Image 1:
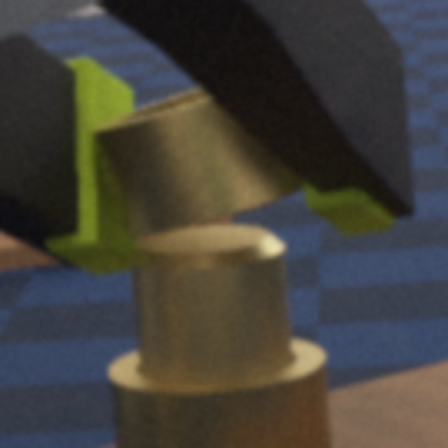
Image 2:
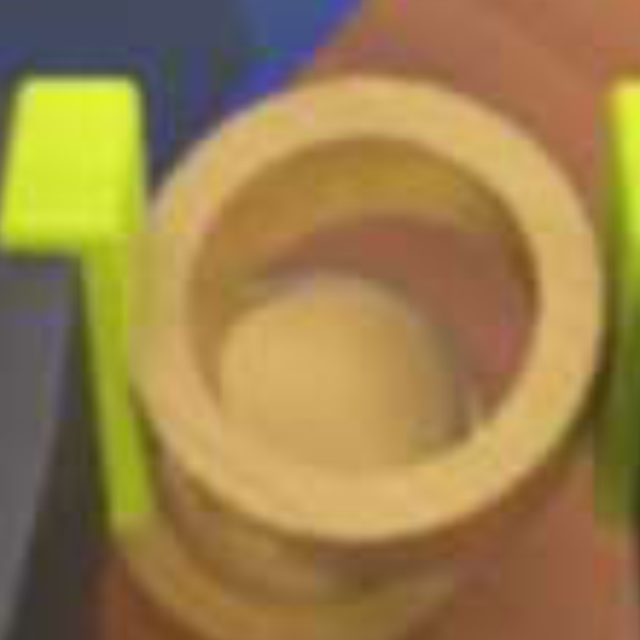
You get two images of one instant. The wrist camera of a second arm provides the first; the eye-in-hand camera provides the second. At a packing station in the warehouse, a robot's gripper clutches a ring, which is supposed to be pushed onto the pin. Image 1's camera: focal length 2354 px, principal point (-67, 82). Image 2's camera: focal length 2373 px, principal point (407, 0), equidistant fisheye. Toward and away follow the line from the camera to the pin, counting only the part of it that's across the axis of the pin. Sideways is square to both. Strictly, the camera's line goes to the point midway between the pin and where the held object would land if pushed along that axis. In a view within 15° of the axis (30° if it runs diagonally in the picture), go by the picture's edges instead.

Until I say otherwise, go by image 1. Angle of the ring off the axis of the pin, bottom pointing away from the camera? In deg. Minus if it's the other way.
-5
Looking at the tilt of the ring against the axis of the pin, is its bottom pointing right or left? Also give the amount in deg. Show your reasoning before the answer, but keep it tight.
Bottom at (228, 204)
10 mm back along its center line: (205, 132)
If it were straight, that would be at (222, 130)
The difference has a component of 16.6 px left
At about 7.62 px/mm, that's 16.6 / 7.62 = 2.2 mm
Its upper end leans asin(2.2 / 10) = 13° that way, so its bottom points right
Answer: right, 13°
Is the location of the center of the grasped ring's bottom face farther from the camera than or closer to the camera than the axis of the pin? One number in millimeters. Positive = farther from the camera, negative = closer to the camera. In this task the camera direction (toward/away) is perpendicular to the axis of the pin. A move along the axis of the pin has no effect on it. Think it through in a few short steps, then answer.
Image 1: bottom at (228, 204), pin at (204, 239)
Image 2: bottom at (382, 367), pin at (328, 411)
Let g be the gap along the axis, d the offset away from image 1's camera, and s the offset to the right in image 1
s ≈ 3.5 mm
In image 1 it looks 4.4 mm out along the axis: 0.98 g + 0.2 d = 4.4
In image 2 it looks 1.8 mm across the axis (right is positive): -0.73 d + 0.69 s = 1.8
Solving: g = 4.3 mm, d = 0.8 mm
Answer: 0.8
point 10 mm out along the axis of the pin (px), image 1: (198, 165)
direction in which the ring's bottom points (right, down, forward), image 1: [0.31, 0.95, 0.02]
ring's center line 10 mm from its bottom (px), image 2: (368, 324)
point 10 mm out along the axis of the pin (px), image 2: (348, 373)
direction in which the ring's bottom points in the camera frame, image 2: [0.07, 0.41, 0.91]
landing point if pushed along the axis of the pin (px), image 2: (372, 383)
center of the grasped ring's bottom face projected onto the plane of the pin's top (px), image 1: (231, 235)
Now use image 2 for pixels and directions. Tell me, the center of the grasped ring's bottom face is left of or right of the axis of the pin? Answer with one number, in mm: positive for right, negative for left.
1.7
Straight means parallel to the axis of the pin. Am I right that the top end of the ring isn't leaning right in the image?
Yes
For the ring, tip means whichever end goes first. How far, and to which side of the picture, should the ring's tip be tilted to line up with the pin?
12° to the left
